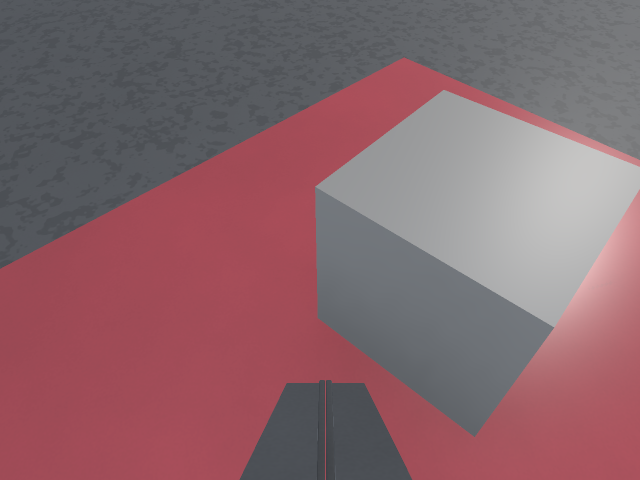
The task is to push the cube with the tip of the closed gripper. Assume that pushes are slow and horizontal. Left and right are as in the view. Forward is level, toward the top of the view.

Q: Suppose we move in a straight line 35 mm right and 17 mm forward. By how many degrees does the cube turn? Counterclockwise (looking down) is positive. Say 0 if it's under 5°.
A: 20

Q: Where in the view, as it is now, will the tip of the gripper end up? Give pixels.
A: [468, 348]

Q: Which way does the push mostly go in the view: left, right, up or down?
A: right

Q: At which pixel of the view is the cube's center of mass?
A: [458, 255]

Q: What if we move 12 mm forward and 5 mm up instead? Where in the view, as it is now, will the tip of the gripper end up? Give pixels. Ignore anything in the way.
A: [325, 358]
